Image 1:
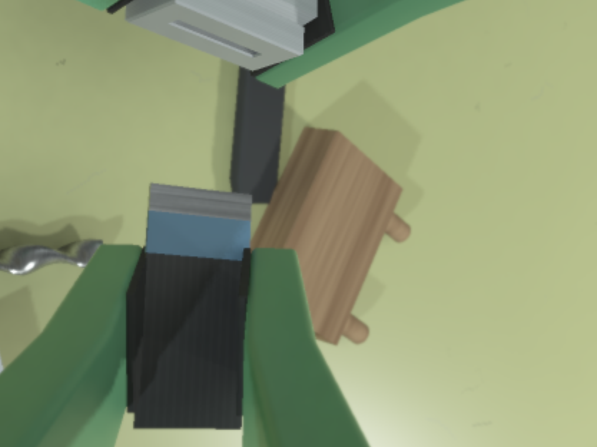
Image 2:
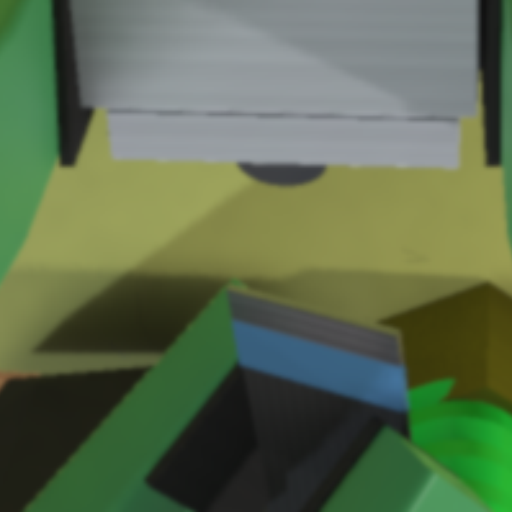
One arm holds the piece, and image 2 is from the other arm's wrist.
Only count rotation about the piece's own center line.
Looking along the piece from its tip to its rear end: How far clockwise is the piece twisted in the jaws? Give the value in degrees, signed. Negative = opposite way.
-28
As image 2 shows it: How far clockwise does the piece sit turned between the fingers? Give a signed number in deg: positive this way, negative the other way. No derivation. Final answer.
-28
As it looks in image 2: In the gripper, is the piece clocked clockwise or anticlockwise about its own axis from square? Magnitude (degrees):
Anticlockwise, 28°
